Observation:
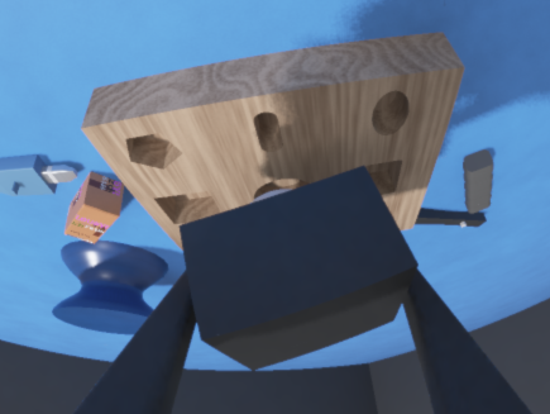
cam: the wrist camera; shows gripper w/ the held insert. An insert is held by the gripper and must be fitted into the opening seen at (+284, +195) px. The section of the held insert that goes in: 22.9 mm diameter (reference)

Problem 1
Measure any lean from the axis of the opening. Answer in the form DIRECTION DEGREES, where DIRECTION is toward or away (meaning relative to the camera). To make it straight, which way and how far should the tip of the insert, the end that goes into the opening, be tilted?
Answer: toward 4
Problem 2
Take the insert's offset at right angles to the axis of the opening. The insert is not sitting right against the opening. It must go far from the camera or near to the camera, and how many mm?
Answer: Far from the camera, by 25.7 mm.
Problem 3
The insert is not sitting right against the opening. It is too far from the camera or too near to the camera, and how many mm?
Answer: Too near to the camera, by 25.7 mm.
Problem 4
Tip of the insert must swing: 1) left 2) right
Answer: 2
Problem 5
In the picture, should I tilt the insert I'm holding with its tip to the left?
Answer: No
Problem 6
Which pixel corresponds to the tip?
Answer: (275, 209)
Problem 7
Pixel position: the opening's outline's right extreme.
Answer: (315, 192)
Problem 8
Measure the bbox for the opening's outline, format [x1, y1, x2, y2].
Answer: [253, 178, 314, 210]
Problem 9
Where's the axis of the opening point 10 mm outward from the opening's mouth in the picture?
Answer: (287, 216)
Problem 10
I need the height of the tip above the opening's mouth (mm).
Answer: 20.0
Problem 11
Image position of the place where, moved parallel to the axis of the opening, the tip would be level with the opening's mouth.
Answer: (270, 161)
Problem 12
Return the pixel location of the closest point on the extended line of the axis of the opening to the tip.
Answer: (289, 238)
